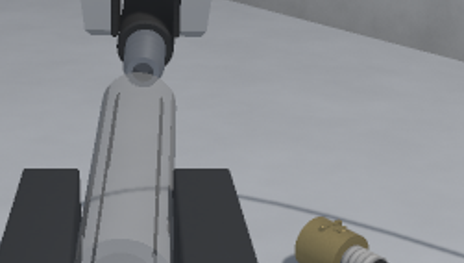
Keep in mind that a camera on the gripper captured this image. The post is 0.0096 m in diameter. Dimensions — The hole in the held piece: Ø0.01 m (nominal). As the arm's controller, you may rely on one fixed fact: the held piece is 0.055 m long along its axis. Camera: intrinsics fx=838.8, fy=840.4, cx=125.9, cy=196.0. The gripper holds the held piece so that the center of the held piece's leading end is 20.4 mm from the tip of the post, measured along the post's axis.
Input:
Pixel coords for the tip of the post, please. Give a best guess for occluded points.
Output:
[142, 72]
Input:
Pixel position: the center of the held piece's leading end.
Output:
[139, 105]
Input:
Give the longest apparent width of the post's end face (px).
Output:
33
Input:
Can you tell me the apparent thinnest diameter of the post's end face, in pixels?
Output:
30
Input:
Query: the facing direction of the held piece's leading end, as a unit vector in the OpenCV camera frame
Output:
[0.06, -0.56, 0.82]
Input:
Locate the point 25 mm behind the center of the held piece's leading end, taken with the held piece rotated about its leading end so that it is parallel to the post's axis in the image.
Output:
[132, 171]
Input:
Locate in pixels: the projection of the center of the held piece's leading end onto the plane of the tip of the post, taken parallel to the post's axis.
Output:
[143, 62]
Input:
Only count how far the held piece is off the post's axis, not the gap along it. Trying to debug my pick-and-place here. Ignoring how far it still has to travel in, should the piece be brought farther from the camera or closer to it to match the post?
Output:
Farther
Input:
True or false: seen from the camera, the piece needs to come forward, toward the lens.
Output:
False
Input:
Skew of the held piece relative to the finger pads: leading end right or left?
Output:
right
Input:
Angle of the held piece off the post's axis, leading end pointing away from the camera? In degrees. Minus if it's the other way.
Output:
0
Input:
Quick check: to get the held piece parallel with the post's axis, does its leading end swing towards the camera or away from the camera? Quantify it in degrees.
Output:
0°
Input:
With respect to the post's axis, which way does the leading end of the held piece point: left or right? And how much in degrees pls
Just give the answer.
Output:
0°
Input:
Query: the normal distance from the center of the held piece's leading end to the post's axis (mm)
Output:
2.6
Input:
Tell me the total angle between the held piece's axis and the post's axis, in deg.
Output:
0
